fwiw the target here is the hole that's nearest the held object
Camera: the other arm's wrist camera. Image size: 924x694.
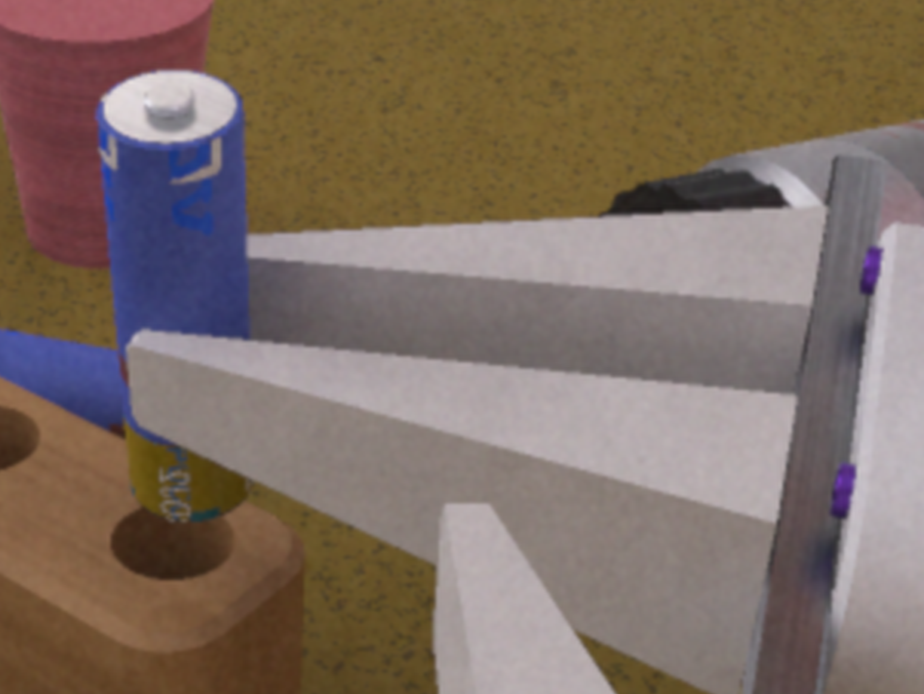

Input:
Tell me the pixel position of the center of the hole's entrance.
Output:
[172, 540]
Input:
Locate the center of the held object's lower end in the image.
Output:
[192, 481]
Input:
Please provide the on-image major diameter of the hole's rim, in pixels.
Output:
125 px
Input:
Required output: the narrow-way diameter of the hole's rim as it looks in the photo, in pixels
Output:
78 px
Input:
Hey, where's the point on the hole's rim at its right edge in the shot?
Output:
[235, 538]
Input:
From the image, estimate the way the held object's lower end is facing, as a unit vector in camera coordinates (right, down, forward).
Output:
[0.02, 0.75, 0.67]
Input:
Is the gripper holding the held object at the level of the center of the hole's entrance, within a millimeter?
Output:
no
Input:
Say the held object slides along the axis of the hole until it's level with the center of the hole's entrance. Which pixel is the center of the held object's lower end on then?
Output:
[193, 548]
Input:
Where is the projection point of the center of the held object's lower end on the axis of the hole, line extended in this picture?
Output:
[171, 473]
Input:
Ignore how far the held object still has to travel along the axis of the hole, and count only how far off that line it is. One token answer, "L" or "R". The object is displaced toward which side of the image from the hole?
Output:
R
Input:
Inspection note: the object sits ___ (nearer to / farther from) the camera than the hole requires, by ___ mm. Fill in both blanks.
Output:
Nearer to, 1.5 mm
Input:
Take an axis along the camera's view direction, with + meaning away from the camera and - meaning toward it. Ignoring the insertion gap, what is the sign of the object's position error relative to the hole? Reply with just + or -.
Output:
-
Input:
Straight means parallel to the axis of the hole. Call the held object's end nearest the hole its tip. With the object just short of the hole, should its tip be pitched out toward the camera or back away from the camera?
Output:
Out toward the camera
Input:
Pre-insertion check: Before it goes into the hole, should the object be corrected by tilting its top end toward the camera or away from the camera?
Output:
Its top end should be tilted 5.8° away from the camera.
